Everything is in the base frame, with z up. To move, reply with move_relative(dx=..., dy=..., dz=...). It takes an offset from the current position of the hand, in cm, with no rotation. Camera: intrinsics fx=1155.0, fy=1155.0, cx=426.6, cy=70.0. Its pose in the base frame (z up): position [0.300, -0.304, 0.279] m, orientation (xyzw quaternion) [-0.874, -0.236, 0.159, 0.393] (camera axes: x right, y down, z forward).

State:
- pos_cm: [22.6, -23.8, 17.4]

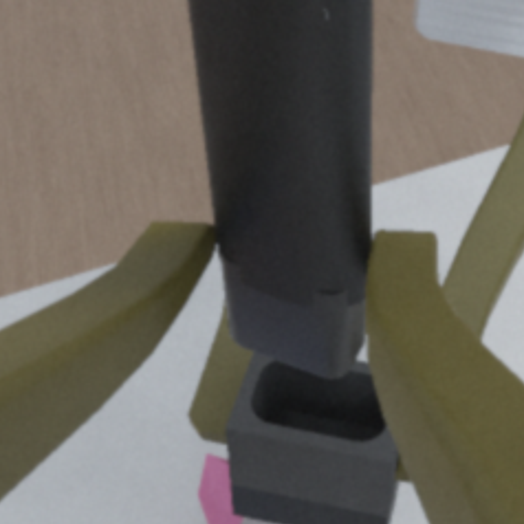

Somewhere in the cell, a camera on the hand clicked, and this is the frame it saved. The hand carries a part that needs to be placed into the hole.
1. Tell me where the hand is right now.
[22.6, -23.8, 17.4]
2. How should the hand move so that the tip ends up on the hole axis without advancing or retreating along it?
move_relative(dx=0.1, dy=0.5, dz=0.0)
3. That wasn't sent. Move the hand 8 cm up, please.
move_relative(dx=0.0, dy=0.0, dz=8.0)
